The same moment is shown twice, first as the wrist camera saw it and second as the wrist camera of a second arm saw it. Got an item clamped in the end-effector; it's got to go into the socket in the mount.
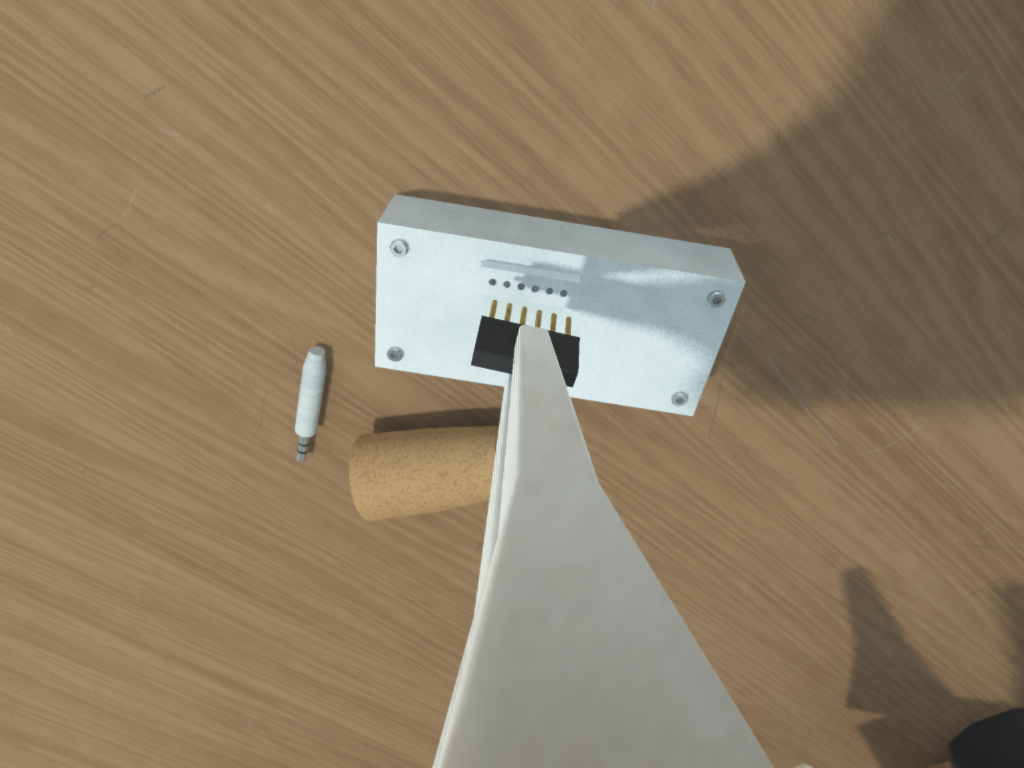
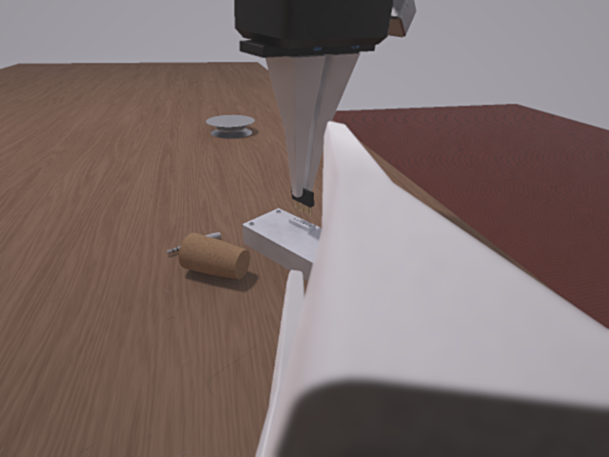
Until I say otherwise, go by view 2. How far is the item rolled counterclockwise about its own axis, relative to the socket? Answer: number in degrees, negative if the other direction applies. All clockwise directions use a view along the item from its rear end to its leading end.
-4
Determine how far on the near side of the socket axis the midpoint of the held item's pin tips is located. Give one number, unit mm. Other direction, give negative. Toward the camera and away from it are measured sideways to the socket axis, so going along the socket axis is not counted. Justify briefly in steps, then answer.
View 2: leading end at (303, 211), socket at (302, 222)
View 1: leading end at (531, 310), socket at (528, 288)
Let g be the gap along the axis, d the offset away from view 2's camera, and s the offset to the right in view 2
s ≈ 1.1 mm
In view 2 it looks 8.8 mm out along the axis: 0.87 g + 0.49 d = 8.8
In view 1 it looks 4.9 mm out along the axis: 0.47 g - 0.68 d - 0.56 s = 4.9
Solving: g = 10.6 mm, d = -0.8 mm
So: 0.8
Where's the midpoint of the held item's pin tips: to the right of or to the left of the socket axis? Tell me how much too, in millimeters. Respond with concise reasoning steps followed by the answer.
Leading end at (303, 211), socket at (302, 222)
Gap along the axis ≈ 10.6 mm
Pushed straight in, it lands at (303, 222)
Its miss has a component of 1.3 px right
Scale that way ≈ 1.19 px/mm
Offset = 1.3 / 1.19 = 1.1 mm
So: right, 1.1 mm
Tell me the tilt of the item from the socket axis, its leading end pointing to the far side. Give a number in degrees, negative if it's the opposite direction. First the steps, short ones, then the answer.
If it were straight, the item would be seen about 63° from end-on
It's seen about 59° from end-on
Its rear end leans 63 - 59 = 4° to the near side, so its leading end points to the far side
So: 4
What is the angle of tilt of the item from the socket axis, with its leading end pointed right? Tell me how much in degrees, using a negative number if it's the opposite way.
4
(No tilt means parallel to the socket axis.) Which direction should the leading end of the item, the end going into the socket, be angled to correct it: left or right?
left
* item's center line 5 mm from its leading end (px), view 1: (530, 323)
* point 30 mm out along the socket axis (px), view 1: (520, 356)
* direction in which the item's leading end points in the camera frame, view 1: [0.10, -0.66, 0.74]
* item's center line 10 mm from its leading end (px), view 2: (302, 201)
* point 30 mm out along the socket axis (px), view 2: (302, 189)
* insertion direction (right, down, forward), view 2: [-0.02, 0.86, 0.50]
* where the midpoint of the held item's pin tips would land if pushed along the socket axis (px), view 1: (534, 288)
